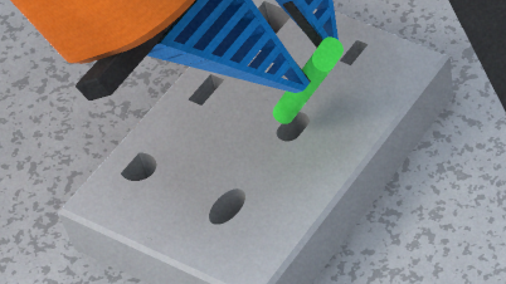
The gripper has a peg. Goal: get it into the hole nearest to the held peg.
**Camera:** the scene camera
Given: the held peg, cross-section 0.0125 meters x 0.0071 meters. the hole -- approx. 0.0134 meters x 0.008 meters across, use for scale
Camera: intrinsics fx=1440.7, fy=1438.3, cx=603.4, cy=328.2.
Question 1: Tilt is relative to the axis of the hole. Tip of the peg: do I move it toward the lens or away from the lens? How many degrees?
Toward the lens, 24°
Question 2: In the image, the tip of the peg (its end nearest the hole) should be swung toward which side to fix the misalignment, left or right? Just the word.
right
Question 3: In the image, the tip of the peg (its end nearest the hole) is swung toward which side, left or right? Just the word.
left
